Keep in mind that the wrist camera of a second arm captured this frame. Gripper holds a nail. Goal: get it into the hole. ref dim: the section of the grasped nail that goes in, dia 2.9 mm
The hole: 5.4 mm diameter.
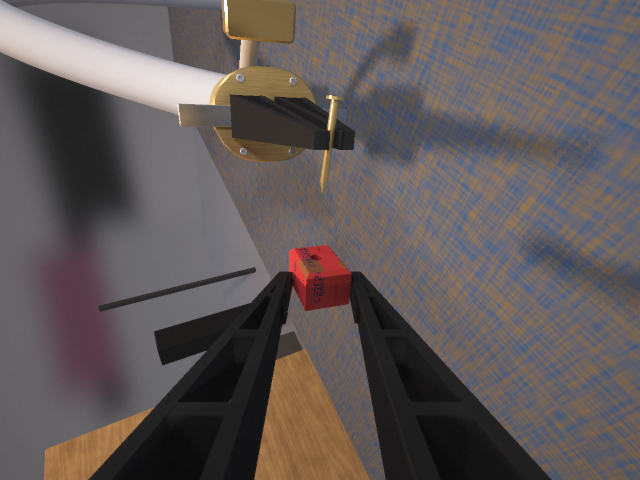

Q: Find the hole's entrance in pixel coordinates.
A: (316, 257)
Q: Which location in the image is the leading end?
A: (322, 192)
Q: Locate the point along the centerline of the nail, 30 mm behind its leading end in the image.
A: (333, 109)
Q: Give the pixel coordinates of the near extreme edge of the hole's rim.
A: (316, 260)
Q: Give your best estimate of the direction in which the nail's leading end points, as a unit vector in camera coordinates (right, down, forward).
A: [-0.13, 0.92, 0.37]
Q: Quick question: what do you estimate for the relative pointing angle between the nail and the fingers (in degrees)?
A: 90 degrees
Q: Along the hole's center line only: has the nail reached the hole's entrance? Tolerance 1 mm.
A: no
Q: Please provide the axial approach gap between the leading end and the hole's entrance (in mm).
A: 28.3 mm
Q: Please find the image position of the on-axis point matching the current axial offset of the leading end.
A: (319, 191)
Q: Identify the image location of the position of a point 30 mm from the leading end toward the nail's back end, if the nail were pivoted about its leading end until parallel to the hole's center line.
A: (326, 108)
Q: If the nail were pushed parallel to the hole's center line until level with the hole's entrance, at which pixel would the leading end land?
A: (319, 259)
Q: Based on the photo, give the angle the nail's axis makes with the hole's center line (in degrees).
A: 5 degrees
